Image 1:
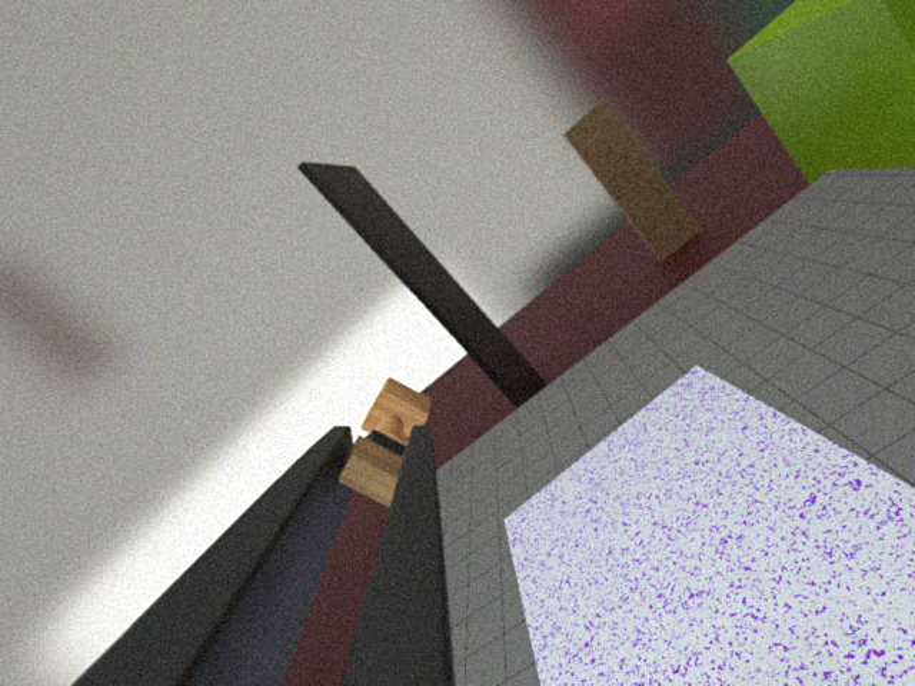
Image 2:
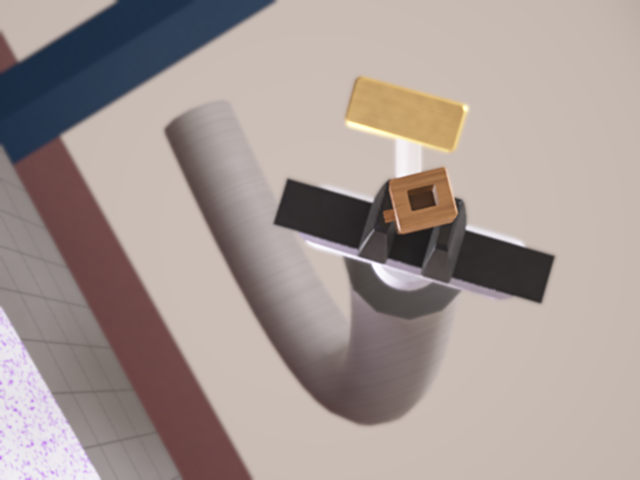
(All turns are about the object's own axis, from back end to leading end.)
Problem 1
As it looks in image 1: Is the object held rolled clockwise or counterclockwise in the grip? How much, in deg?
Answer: clockwise, 30°
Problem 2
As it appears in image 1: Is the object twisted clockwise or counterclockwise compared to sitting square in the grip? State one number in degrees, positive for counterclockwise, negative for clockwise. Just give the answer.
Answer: -30
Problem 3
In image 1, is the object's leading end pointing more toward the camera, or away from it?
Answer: away
